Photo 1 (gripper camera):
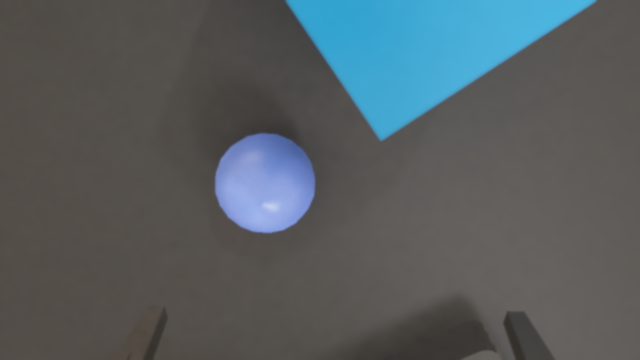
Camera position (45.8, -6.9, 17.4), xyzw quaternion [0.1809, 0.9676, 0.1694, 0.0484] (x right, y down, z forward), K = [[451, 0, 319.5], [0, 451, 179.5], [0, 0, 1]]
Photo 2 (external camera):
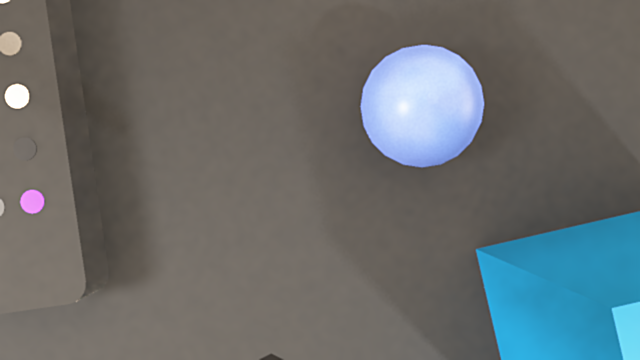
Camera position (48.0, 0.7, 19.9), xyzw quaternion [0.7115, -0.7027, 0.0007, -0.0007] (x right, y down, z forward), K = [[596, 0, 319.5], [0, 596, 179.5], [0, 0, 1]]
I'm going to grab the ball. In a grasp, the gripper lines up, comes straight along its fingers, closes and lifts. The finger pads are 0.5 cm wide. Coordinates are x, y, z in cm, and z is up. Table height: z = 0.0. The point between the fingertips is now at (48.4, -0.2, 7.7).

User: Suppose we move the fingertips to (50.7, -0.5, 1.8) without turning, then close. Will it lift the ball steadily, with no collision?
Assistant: No

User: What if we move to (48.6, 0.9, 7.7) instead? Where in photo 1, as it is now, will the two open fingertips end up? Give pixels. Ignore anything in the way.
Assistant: (178, 346) and (507, 352)

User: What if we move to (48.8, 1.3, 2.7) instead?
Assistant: (221, 261) and (455, 264)

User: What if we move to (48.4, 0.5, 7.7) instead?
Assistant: (178, 331) and (511, 337)
